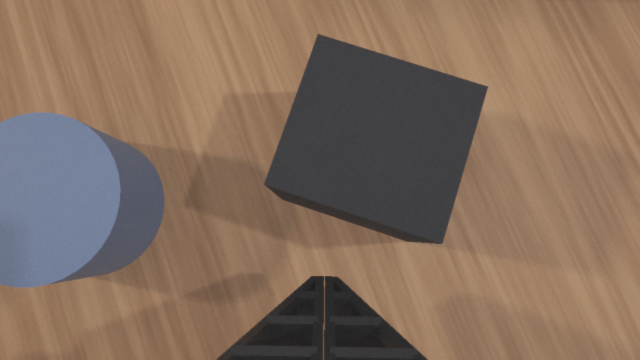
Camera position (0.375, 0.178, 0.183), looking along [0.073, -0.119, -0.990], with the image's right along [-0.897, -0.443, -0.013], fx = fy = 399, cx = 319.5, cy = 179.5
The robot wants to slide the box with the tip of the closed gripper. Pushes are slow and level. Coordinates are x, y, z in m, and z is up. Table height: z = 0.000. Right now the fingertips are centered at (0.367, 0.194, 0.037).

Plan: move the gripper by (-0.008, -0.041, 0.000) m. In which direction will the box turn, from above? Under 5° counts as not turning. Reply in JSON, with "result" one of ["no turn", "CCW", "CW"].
{"result": "CCW"}

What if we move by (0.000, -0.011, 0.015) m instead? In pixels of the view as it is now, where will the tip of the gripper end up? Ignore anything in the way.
(339, 262)

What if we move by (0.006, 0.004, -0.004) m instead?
(304, 288)
